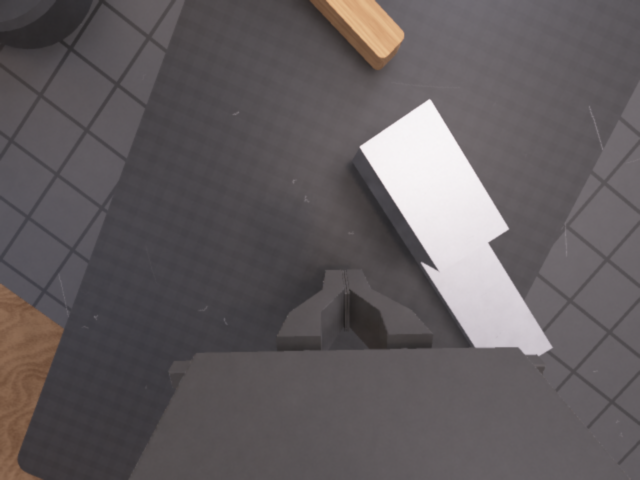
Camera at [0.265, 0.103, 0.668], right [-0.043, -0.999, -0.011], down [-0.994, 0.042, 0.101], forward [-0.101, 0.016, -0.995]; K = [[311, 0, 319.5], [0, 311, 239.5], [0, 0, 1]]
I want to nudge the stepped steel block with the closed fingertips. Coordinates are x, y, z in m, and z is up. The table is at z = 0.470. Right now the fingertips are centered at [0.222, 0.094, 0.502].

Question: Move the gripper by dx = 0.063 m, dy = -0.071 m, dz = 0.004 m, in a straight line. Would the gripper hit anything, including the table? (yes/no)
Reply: yes

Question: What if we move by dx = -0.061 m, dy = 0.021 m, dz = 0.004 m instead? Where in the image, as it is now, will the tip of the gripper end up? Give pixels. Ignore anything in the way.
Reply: [310, 398]

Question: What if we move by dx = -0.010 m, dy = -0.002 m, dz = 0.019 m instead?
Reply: [351, 316]

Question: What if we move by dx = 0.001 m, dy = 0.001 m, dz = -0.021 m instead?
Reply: [339, 277]

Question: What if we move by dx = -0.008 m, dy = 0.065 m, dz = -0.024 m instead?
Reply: [238, 293]

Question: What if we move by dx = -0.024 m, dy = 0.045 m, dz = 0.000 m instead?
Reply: [264, 332]
